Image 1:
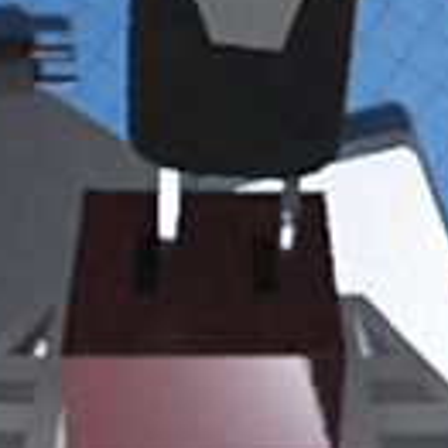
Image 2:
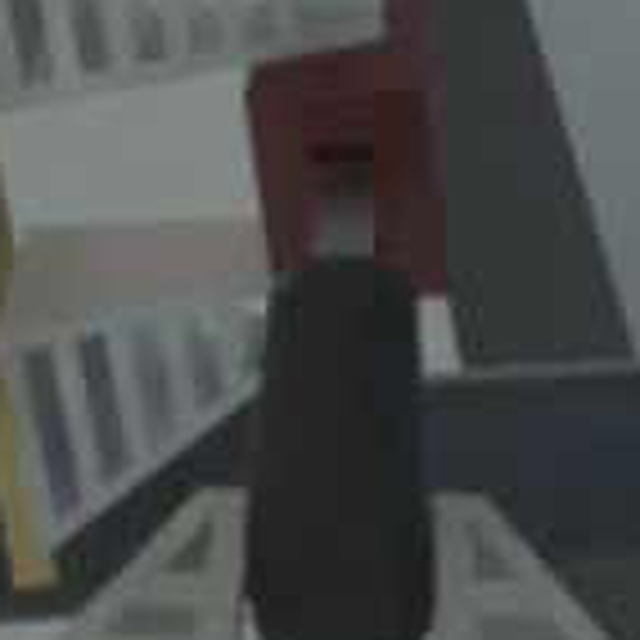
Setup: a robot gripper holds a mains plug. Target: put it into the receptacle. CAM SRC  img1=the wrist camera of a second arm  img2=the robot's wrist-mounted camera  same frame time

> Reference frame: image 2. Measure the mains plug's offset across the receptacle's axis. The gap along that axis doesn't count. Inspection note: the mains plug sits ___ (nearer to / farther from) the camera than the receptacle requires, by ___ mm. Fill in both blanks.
Farther from, 2 mm

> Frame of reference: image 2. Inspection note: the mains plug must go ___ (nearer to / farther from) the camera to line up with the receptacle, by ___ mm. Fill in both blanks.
Nearer to, 2 mm

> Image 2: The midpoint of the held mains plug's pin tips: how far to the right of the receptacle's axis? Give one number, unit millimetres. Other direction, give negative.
0

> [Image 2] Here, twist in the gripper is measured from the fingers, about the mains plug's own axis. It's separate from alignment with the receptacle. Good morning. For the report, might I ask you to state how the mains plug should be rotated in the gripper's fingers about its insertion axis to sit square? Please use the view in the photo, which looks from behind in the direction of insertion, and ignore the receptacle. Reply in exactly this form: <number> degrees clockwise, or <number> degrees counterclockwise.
5 degrees clockwise

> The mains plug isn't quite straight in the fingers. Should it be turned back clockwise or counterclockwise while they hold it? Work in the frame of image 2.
It should be turned back clockwise, 5 degrees.

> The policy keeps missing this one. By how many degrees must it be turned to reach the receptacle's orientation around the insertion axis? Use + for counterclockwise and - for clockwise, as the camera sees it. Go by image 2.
3°

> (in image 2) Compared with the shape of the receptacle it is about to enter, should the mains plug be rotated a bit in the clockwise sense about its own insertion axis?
No
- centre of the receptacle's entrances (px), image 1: (204, 263)
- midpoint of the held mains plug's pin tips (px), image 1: (226, 256)
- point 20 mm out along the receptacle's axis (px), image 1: (205, 121)
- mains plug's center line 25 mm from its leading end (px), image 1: (237, 70)
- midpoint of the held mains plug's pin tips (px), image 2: (349, 225)
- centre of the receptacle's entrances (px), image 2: (347, 201)
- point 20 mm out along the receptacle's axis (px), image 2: (338, 321)
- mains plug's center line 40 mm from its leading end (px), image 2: (340, 521)
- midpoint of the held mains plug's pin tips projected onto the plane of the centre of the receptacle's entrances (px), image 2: (350, 219)
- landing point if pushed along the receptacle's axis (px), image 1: (226, 263)
